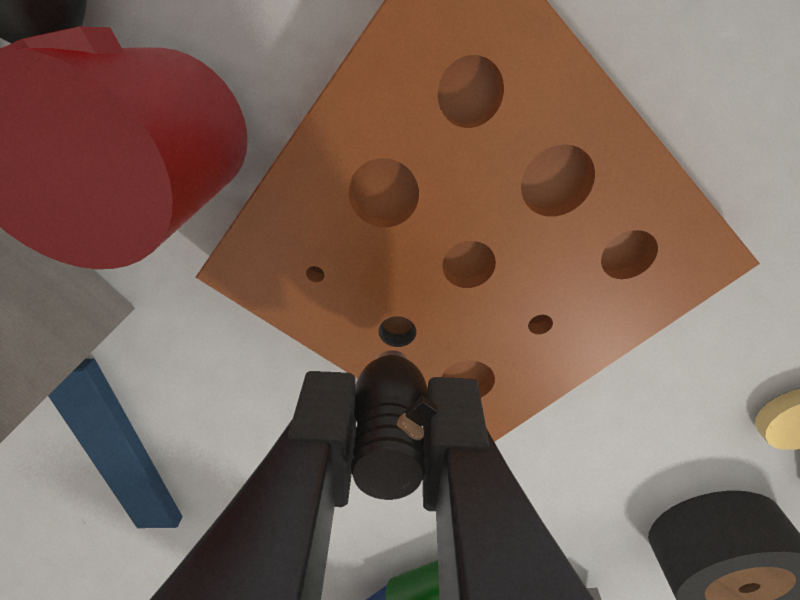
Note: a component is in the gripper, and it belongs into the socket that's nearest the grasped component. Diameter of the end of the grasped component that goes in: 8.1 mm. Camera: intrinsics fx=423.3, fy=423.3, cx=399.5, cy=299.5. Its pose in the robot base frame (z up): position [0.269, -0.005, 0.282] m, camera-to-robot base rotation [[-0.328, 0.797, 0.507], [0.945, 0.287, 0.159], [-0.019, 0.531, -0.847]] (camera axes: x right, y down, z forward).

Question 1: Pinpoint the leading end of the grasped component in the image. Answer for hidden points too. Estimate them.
(392, 364)
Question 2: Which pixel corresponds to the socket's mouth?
(397, 332)
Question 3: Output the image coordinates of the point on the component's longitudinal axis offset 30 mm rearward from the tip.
(388, 467)
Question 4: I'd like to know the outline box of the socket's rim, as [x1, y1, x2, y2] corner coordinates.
[380, 318, 414, 345]
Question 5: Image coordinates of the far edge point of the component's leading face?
(391, 378)
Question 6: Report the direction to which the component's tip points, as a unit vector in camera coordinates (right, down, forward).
[0.01, -0.44, 0.90]
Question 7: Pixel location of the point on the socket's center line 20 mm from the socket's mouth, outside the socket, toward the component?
(395, 390)
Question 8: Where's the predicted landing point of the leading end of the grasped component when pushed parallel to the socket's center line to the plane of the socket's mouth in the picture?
(393, 342)
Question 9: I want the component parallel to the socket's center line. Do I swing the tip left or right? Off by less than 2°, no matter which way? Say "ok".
ok
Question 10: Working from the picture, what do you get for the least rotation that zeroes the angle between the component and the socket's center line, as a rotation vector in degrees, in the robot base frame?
[-1, 6, 0]
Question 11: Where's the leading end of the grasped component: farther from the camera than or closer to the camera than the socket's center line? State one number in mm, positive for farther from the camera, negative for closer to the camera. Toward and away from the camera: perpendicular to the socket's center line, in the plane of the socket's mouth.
+3.1
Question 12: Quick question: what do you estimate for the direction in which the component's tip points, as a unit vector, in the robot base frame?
[0.11, 0.02, -0.99]
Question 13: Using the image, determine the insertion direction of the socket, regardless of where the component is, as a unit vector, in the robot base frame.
[0.00, 0.00, -1.00]
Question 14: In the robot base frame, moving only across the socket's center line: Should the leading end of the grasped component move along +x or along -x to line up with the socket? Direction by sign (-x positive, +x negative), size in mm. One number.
+3.2
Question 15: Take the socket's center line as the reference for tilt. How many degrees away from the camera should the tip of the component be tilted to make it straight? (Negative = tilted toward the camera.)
-6.2°
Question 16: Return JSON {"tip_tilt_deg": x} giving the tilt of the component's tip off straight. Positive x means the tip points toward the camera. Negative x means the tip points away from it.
{"tip_tilt_deg": -6.2}
